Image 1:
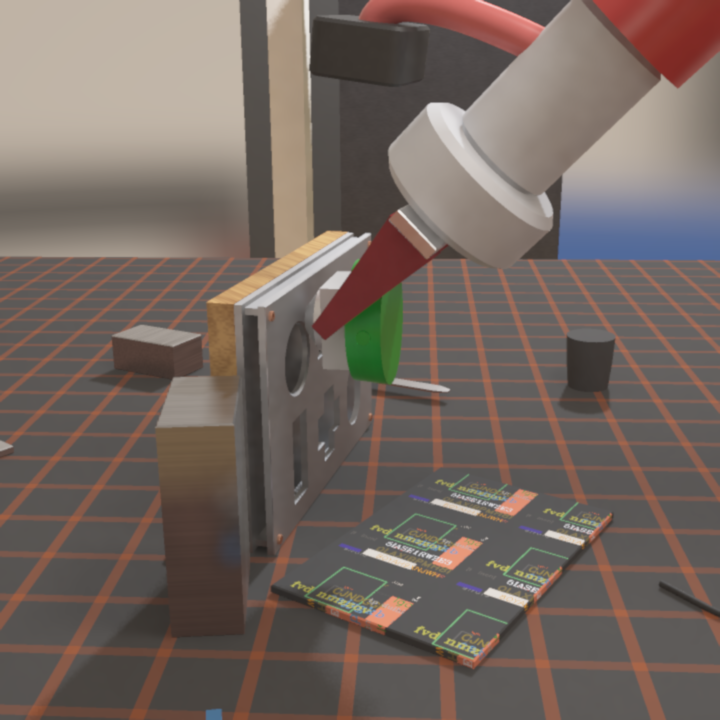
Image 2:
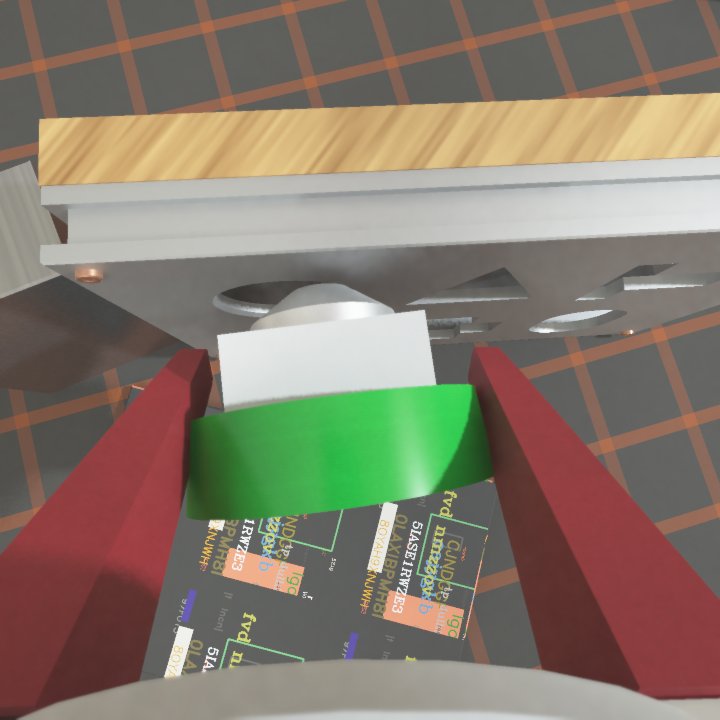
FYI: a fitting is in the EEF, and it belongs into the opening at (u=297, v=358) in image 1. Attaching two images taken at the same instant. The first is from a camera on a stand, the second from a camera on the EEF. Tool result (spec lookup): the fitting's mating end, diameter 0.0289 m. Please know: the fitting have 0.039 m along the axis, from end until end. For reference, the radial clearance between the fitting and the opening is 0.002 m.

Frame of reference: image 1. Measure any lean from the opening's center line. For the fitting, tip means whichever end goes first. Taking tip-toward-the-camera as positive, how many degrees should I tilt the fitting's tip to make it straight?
-3.3 degrees

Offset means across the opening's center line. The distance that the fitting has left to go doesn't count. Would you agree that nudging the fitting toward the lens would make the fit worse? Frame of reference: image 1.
No

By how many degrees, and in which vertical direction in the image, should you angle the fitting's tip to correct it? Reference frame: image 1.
2.4° up

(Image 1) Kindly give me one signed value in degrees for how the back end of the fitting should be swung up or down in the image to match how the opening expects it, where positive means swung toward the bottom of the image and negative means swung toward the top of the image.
+2.4°

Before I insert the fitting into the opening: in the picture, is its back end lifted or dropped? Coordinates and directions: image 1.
Lifted

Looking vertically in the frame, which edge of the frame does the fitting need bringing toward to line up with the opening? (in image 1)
The bottom edge
